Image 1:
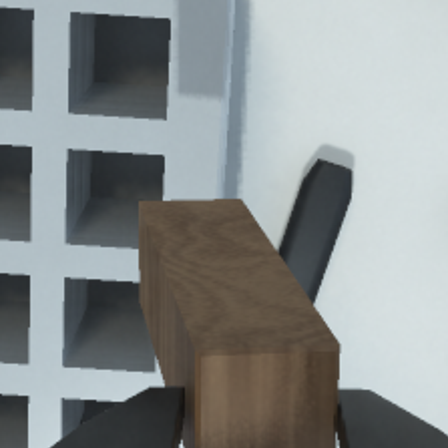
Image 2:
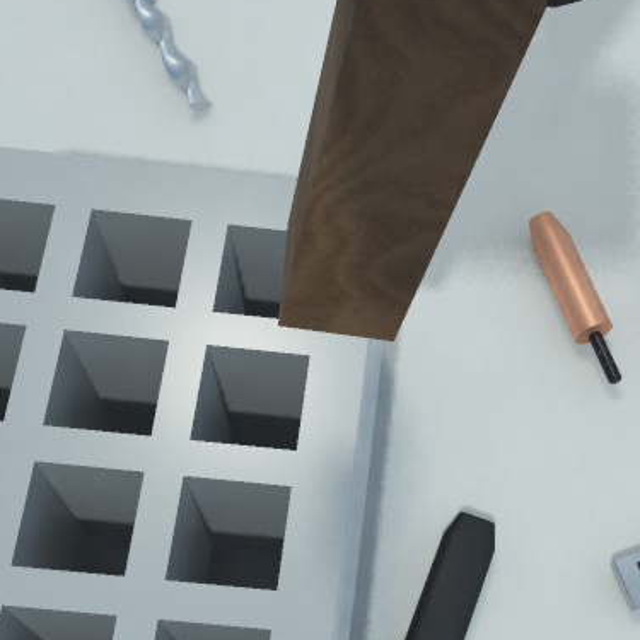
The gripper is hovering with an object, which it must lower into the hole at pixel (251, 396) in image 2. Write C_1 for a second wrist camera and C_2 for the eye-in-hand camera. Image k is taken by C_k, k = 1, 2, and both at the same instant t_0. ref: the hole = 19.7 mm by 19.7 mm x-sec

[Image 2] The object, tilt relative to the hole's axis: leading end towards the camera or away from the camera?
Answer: Away
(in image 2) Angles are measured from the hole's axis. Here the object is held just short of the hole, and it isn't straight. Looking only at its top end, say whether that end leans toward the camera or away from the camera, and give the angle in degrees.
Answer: Toward the camera, 3°
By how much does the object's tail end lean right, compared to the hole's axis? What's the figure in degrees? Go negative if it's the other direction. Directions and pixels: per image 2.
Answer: 9
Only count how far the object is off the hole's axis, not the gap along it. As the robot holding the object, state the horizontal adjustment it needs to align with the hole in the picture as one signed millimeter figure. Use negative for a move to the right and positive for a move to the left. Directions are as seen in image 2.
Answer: +17.3 mm
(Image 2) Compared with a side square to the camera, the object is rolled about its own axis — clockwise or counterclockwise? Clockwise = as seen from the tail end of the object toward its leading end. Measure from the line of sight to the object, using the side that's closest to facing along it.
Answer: Counterclockwise
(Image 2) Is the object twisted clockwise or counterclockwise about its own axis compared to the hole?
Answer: Counterclockwise
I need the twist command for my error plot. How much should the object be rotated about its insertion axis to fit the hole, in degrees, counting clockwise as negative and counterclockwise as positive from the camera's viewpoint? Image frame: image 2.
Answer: -3°
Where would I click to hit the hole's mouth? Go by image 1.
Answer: x=114, y=200
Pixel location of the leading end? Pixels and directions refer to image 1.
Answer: x=189, y=249
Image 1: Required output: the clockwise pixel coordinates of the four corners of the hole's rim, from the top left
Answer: x=67, y=148, x=165, y=155, x=160, y=250, x=65, y=244
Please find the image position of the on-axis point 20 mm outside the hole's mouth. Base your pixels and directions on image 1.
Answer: x=104, y=223
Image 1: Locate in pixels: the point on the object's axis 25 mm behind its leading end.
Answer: x=208, y=290
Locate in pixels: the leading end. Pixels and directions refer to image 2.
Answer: x=339, y=284
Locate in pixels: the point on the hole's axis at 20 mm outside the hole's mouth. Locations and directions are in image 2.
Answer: x=240, y=350
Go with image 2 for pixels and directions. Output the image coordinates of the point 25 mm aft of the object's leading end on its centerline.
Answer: x=366, y=201
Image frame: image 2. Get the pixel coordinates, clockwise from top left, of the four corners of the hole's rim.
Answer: x=206, y=344, x=310, y=355, x=296, y=450, x=189, y=440
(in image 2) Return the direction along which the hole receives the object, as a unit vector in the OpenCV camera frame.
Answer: [-0.10, 0.37, 0.93]
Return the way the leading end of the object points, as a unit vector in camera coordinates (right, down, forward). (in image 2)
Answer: [-0.26, 0.34, 0.90]
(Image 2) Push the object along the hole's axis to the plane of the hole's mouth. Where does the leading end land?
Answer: x=344, y=396
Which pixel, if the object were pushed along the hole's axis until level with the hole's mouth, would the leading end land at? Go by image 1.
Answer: x=200, y=195
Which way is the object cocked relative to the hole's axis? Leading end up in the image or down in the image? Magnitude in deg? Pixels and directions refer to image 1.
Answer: 1° up
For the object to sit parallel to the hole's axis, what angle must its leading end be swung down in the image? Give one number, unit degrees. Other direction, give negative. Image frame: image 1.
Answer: 1
